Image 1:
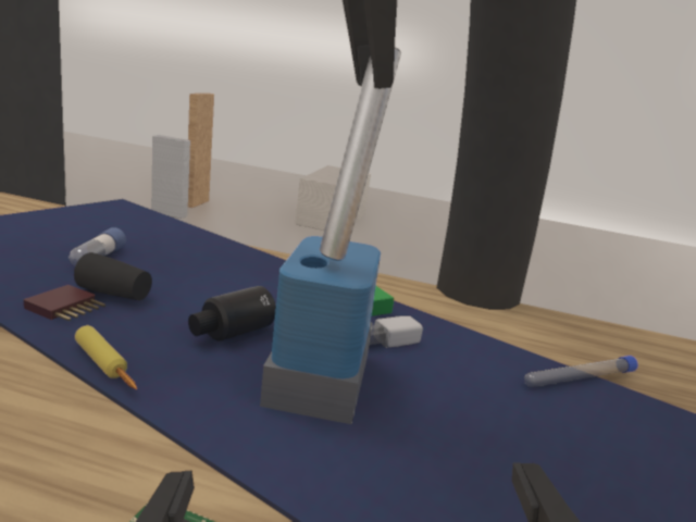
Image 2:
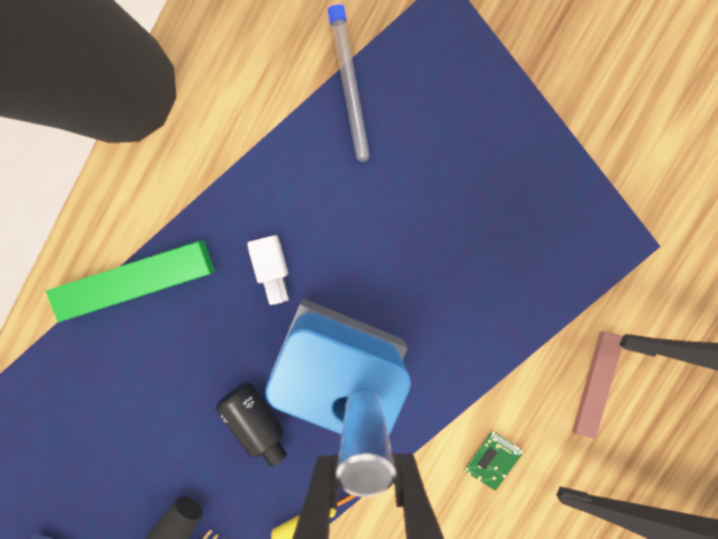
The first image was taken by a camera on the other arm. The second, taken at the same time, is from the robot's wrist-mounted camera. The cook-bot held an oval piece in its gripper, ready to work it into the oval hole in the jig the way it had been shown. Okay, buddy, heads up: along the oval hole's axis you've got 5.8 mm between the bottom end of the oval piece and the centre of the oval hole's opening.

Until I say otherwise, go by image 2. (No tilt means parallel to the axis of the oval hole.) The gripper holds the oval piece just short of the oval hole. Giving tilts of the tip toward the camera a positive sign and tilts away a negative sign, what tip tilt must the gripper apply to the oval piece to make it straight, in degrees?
+8°
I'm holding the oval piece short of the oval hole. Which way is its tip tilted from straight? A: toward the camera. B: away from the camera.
B
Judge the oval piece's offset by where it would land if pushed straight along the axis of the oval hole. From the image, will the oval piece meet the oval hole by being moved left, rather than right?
Yes
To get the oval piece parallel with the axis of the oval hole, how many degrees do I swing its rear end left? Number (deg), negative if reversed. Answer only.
-1
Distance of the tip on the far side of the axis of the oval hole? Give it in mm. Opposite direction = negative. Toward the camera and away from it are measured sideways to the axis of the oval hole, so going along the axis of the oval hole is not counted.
-6
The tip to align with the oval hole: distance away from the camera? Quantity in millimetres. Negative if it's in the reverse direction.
6
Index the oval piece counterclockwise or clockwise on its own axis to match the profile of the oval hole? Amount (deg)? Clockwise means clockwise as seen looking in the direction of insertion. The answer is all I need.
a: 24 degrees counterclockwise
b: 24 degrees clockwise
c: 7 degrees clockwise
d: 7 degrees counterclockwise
b
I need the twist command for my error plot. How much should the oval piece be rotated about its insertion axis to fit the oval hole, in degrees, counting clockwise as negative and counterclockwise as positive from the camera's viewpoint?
-24°
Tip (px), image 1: [331, 255]
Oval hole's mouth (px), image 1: [314, 261]
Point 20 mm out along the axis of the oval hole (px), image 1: [318, 222]
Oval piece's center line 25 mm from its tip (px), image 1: [345, 205]
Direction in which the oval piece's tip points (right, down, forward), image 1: [-0.26, 0.93, 0.25]
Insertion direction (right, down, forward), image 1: [-0.13, 0.94, 0.33]
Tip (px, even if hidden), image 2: [364, 402]
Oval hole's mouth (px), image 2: [349, 411]
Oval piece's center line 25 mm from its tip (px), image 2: [364, 415]
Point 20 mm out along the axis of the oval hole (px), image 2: [350, 427]
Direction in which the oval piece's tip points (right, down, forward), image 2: [0.00, 0.03, 1.00]
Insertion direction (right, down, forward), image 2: [-0.04, -0.11, 0.99]
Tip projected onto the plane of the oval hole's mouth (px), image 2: [363, 398]
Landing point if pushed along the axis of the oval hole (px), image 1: [330, 266]
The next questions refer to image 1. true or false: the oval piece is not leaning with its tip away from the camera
true
